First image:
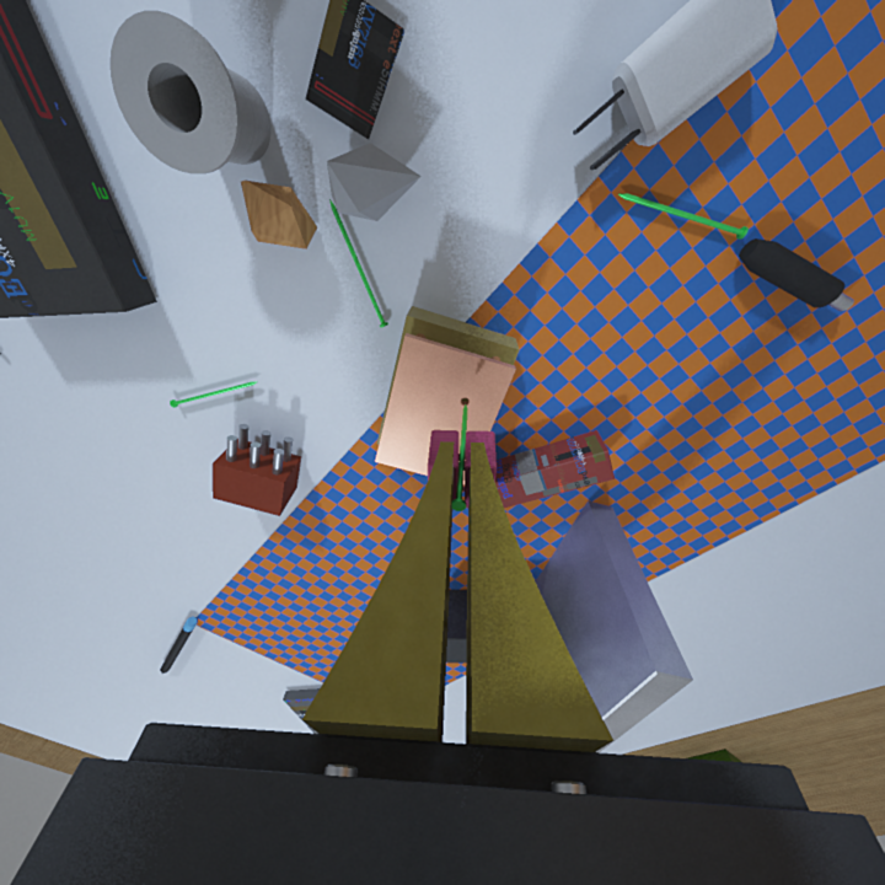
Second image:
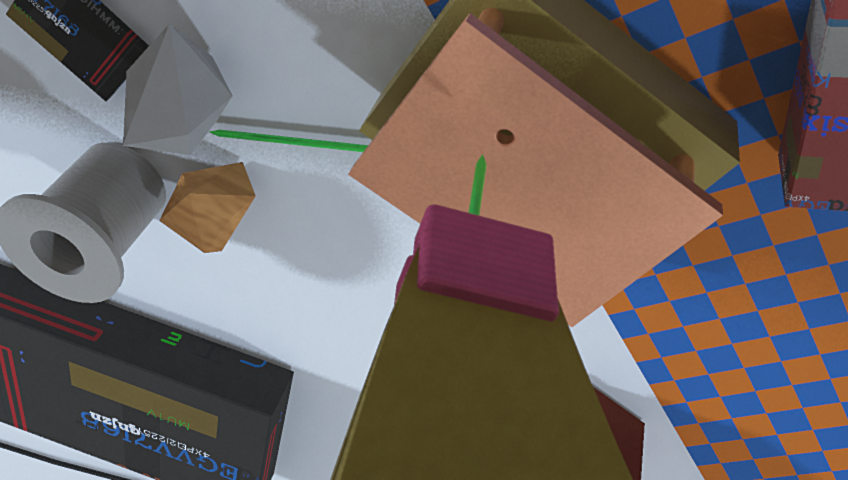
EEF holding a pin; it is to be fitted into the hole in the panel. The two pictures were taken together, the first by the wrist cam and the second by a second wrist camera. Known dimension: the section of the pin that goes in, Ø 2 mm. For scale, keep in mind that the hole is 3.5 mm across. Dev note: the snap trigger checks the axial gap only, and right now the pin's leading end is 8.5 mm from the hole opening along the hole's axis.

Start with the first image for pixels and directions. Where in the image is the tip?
x=465, y=404
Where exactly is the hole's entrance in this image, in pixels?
x=464, y=401
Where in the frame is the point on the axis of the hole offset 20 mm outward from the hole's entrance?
x=464, y=425
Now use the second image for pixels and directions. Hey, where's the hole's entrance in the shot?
x=504, y=137
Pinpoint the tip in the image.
x=482, y=155
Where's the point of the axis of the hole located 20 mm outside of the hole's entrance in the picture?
x=483, y=198
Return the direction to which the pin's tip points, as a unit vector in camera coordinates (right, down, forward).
[0.14, -0.69, 0.71]
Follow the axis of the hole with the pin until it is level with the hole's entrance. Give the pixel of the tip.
x=491, y=130
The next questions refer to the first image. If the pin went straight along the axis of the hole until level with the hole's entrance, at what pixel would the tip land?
x=465, y=395
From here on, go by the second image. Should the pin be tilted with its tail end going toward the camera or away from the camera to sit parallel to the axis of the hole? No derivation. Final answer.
Toward
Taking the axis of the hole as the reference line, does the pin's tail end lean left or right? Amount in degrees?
7° right
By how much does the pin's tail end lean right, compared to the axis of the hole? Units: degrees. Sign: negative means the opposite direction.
7
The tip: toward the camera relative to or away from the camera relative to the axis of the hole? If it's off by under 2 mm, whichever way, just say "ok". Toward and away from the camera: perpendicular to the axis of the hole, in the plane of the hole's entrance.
ok
